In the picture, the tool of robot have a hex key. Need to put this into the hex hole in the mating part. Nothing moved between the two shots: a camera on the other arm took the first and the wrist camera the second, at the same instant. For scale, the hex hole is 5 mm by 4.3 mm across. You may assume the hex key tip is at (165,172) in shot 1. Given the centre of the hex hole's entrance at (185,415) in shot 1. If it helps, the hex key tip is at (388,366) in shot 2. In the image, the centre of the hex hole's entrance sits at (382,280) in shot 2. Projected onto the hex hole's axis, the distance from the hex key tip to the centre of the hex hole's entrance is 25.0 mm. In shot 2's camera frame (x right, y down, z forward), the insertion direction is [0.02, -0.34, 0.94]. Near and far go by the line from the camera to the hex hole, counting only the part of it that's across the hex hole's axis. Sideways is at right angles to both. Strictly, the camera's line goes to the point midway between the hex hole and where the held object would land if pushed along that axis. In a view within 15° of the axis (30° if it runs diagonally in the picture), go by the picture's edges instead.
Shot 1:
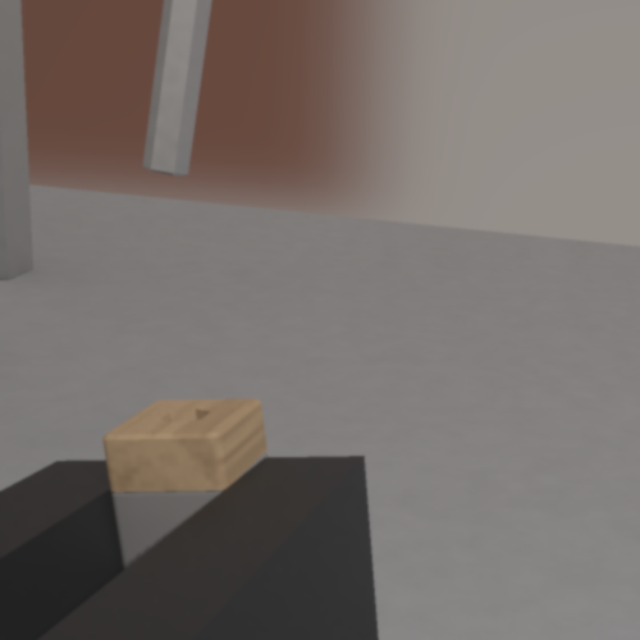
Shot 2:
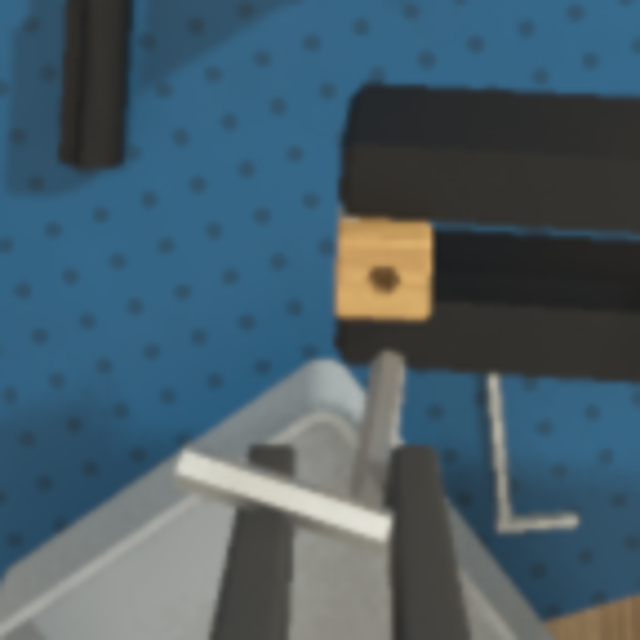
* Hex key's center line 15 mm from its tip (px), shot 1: (186,14)
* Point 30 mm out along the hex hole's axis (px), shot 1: (143,119)
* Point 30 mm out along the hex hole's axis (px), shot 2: (383,400)
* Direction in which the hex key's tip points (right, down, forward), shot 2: [0.06, -0.10, 0.99]
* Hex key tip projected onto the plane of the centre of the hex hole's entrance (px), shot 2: (387,269)
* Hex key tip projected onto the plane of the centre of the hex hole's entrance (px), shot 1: (198,417)

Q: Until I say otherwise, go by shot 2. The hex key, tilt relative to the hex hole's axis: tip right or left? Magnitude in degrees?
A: Right, 3°

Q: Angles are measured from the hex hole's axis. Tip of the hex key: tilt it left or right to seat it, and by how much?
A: Left by 3°

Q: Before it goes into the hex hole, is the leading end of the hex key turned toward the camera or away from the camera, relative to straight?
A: away

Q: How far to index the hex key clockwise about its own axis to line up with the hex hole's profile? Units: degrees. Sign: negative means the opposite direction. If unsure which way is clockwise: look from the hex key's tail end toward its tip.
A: -15

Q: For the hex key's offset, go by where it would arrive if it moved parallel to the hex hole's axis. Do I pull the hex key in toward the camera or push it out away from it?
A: Push it out away from the camera, 2 mm.

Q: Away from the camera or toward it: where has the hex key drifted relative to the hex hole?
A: Toward it
